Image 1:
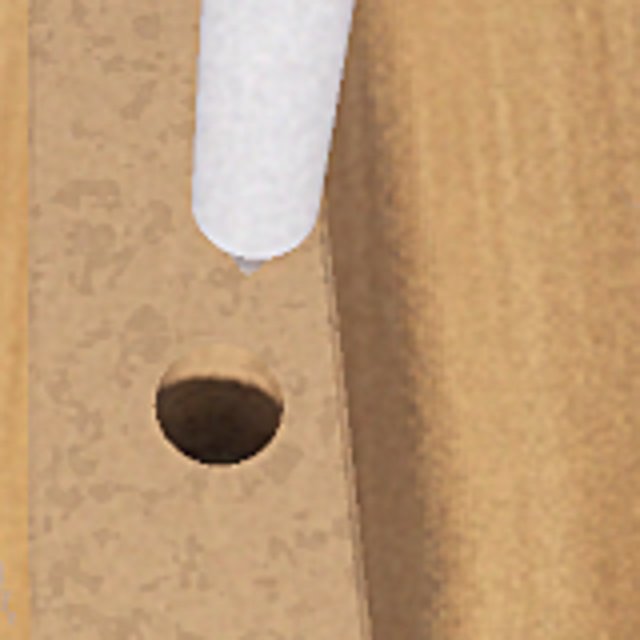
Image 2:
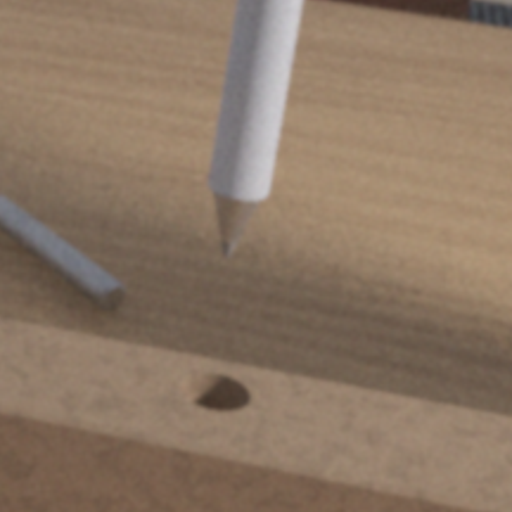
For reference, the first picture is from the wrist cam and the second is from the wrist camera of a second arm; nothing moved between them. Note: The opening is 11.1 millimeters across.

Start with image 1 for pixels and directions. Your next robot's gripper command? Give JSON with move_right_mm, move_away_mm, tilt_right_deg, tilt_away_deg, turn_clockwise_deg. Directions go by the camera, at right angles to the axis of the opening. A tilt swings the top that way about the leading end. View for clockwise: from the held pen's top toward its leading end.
{"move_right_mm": -1.9, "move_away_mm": -1.7, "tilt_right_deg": -1, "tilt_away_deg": 1, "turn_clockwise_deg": 0}

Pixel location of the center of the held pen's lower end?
(247, 269)

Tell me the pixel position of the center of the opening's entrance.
(219, 404)

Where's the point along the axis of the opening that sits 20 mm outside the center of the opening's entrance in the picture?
(222, 301)

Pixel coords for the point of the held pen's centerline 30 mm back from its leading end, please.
(270, 62)

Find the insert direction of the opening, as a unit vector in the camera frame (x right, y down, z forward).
[0.02, 0.58, 0.82]

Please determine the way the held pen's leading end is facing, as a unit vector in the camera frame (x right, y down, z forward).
[0.00, 0.56, 0.83]

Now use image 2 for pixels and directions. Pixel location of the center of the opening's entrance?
(215, 391)

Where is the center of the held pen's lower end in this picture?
(226, 256)

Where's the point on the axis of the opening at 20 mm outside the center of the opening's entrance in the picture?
(232, 277)

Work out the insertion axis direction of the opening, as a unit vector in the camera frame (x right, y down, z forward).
[-0.09, 0.95, 0.31]

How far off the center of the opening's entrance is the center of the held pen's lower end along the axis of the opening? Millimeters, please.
22 mm

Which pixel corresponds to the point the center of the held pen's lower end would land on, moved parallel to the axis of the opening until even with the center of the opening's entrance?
(207, 383)

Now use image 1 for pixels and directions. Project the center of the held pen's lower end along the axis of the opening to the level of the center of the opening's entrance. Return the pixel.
(241, 386)

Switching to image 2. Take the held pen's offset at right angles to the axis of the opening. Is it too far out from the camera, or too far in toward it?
Too far out from the camera, 2 mm.

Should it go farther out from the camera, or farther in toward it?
Farther in toward the camera, 2 mm.
